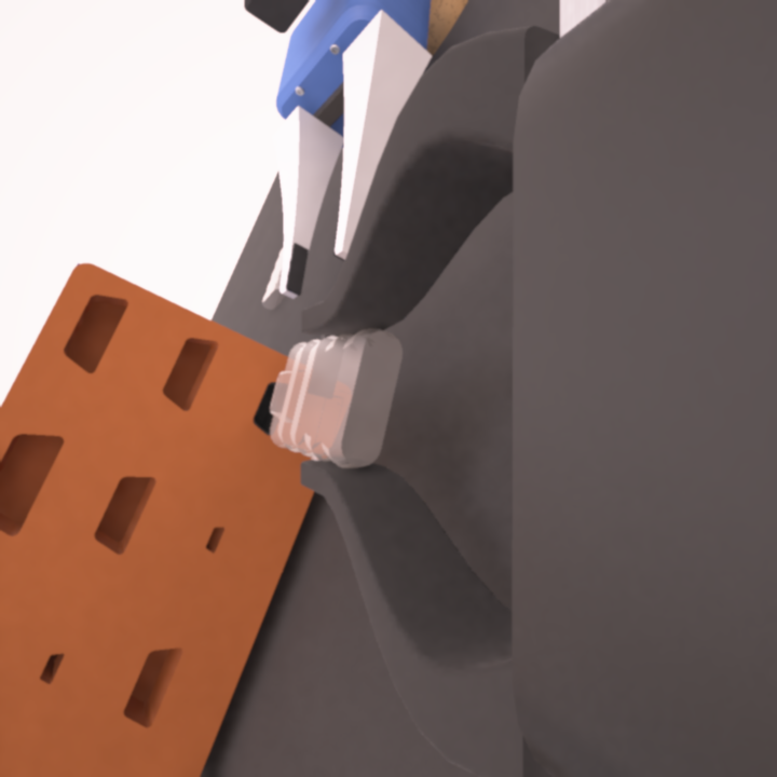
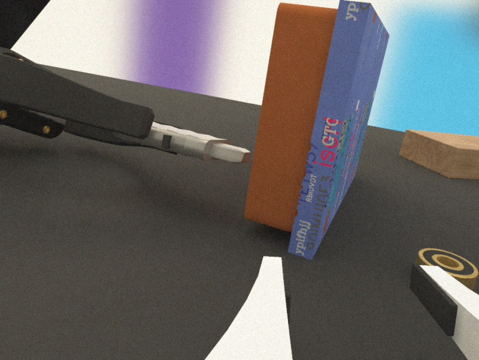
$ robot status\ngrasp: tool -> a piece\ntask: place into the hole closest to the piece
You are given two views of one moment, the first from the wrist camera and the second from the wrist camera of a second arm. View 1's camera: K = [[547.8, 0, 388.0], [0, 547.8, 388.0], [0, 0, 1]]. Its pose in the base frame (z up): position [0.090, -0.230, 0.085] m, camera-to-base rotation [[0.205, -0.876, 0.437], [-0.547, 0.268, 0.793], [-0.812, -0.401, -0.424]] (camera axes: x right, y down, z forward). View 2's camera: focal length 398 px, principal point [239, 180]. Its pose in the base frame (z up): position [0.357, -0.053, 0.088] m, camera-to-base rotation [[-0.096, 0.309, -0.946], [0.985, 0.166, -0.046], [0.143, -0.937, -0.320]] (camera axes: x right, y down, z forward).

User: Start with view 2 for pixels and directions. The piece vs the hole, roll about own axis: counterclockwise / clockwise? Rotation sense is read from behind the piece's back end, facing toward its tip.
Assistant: Counterclockwise
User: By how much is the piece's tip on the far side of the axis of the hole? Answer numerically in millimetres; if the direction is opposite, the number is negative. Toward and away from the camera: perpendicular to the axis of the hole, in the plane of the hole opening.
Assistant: -4.4
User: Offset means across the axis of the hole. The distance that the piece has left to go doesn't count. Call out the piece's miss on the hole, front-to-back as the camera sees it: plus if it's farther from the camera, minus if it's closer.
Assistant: -4.4 mm
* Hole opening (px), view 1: [271, 406]
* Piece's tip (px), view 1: [281, 394]
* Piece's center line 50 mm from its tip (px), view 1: [336, 396]
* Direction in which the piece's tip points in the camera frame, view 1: [-0.46, 0.00, 0.89]
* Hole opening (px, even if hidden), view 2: [264, 160]
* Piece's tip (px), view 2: [246, 157]
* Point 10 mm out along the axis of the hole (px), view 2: [246, 156]
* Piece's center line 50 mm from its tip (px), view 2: [162, 136]
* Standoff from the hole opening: 8.1 mm
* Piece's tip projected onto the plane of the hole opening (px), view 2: [261, 161]
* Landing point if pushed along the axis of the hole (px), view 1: [274, 394]
